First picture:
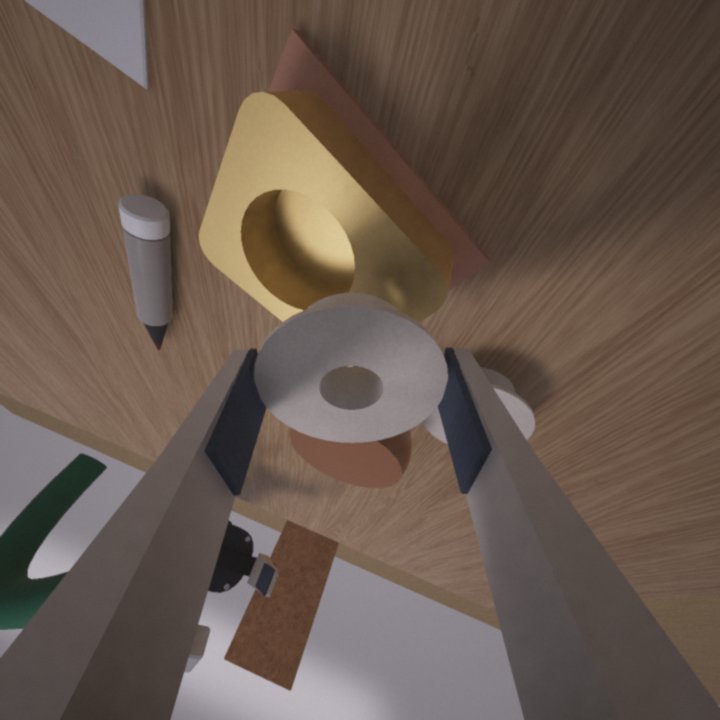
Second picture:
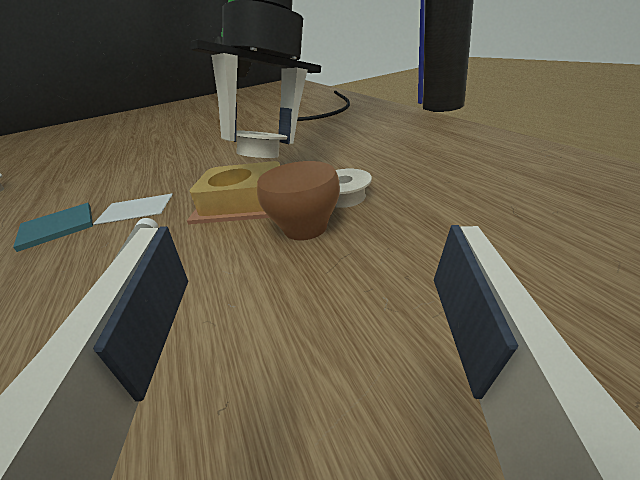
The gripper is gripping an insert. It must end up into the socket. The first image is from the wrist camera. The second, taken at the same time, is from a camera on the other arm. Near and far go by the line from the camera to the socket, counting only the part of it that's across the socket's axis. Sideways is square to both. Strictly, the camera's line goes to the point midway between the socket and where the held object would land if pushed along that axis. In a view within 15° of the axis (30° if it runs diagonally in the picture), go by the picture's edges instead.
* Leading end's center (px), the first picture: [352, 346]
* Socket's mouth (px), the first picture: [296, 259]
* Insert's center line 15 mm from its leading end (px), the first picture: [351, 381]
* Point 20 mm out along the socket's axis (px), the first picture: [263, 289]
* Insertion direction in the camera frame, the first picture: [0.31, -0.66, 0.69]
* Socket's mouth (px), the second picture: [229, 177]
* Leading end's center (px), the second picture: [257, 154]
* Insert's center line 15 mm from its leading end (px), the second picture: [258, 136]
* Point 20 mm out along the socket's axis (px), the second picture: [223, 155]
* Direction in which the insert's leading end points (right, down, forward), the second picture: [-0.10, 0.93, 0.34]
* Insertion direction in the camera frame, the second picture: [0.13, 0.83, 0.54]
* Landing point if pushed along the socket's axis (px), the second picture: [262, 172]
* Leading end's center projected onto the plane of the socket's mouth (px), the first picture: [368, 315]
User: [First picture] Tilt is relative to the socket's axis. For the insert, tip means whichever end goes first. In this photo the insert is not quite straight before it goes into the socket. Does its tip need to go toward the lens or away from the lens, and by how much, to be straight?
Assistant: Toward the lens, 13°
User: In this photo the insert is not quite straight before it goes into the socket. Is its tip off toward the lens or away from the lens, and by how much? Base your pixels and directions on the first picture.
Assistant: Away from the lens, 13°
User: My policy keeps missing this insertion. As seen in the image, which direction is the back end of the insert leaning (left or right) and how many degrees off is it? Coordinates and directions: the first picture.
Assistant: Right, 13 degrees
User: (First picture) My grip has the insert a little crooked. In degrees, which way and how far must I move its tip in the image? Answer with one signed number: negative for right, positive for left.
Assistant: -13°
